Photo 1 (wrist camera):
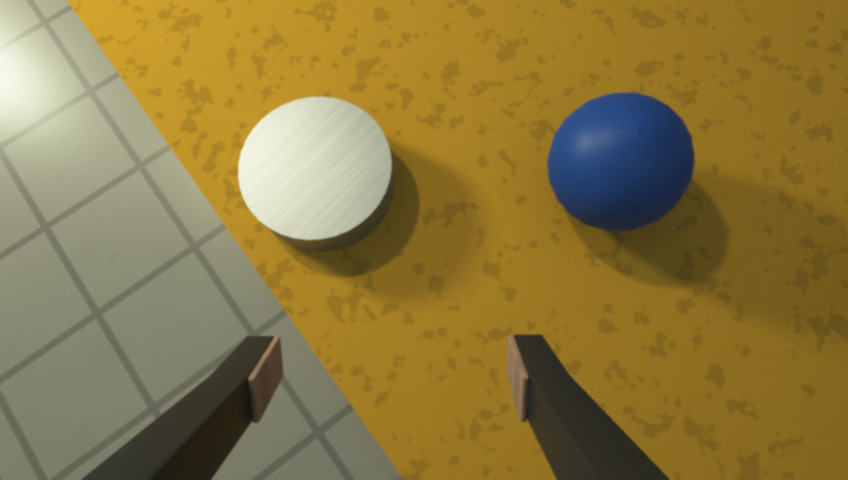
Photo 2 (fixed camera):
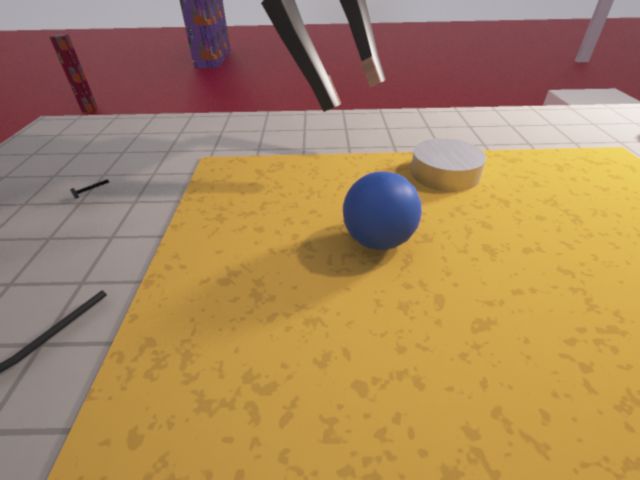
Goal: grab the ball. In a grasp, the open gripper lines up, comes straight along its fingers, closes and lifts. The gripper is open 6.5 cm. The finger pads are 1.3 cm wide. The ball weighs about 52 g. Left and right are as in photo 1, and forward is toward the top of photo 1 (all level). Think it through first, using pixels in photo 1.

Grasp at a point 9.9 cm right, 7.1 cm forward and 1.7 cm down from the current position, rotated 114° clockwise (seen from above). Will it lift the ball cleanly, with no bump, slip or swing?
Open fingertips: [652, 231] and [705, 74]
Their height above the table: 5.3 cm
Way in: clear.
The fingers overlap it by 0.5 cm from their tips.
They meet a corner or a slope.
That's too steep for friction to hold.
Answer: No.
